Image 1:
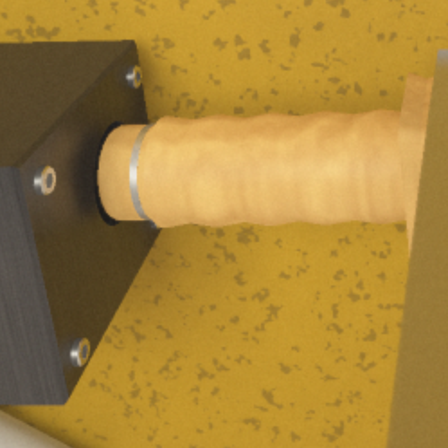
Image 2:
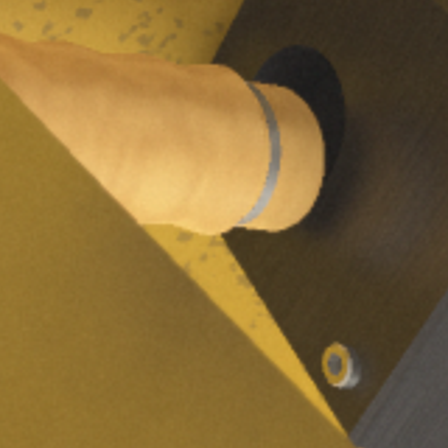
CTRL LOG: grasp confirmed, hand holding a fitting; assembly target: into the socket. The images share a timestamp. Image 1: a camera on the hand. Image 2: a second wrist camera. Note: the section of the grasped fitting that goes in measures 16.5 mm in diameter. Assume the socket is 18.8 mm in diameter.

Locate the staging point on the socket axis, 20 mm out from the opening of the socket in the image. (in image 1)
[224, 171]

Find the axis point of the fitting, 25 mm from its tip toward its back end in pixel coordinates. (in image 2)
[78, 129]

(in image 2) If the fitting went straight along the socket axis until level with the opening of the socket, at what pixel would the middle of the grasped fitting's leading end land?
[297, 162]

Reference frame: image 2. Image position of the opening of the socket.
[289, 123]

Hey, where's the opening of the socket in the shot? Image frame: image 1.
[116, 173]

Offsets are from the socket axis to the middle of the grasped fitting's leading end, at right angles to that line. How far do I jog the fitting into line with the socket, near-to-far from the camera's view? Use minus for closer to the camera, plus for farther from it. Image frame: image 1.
+4.9 mm

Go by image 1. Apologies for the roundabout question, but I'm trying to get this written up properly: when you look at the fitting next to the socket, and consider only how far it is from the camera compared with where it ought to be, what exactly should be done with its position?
Move it farther from the camera

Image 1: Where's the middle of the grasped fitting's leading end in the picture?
[119, 172]

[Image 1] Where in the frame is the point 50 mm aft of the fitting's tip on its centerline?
[400, 165]

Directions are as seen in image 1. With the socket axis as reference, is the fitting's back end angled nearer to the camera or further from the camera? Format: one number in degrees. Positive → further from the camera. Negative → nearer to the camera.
-4

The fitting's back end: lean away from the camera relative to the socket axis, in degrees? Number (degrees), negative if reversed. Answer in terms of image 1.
-4

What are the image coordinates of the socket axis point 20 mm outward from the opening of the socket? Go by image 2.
[135, 88]

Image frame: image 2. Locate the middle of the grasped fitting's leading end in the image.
[276, 158]

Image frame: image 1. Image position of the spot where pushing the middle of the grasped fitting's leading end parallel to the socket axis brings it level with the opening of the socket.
[105, 172]
